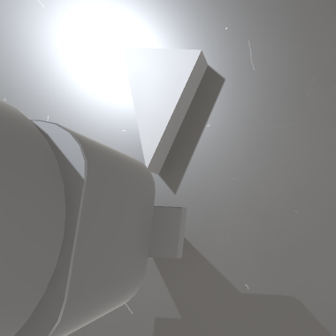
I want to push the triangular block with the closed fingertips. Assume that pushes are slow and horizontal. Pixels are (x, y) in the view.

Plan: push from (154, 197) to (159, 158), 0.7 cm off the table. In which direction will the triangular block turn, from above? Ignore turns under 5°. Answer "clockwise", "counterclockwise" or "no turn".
no turn
